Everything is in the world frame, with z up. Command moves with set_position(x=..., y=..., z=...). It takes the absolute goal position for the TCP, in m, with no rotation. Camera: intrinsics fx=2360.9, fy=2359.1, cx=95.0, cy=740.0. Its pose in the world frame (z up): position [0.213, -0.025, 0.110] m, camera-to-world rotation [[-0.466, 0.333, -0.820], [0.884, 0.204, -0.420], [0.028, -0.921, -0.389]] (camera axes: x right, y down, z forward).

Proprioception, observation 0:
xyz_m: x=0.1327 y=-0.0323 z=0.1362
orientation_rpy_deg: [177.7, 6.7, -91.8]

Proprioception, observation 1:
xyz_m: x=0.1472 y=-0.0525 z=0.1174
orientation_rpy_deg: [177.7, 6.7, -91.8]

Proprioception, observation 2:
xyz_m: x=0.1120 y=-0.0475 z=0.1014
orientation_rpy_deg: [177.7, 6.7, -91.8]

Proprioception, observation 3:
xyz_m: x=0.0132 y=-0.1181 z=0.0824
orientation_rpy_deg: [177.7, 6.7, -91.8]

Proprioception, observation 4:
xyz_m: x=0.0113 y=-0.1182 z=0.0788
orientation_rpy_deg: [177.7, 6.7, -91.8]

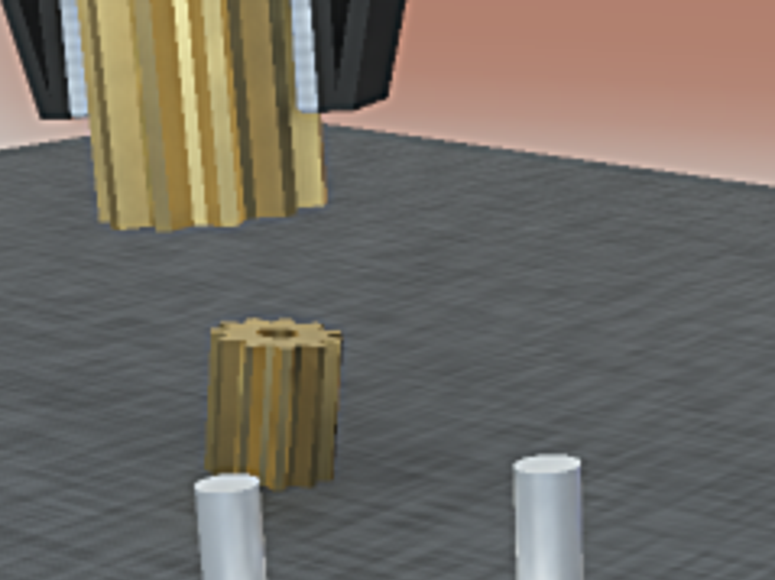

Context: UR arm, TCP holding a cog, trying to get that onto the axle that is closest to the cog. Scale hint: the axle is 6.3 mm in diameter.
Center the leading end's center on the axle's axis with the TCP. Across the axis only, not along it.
set_position(x=0.0113, y=-0.1191, z=0.0787)
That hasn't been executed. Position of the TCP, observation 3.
x=0.0132 y=-0.1181 z=0.0824
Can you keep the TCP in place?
set_position(x=0.0113, y=-0.1182, z=0.0788)
